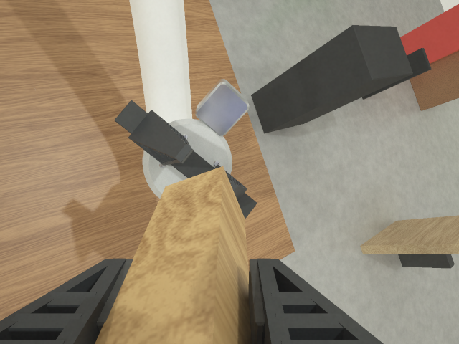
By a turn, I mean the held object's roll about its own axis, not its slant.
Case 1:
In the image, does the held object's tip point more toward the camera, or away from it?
Away
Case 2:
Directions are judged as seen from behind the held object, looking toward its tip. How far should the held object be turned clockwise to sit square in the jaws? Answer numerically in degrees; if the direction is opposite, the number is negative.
21
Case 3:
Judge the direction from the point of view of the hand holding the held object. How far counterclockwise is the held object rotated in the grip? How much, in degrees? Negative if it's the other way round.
21
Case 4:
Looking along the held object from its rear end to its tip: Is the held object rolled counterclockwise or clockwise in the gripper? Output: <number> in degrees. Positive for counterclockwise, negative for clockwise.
21
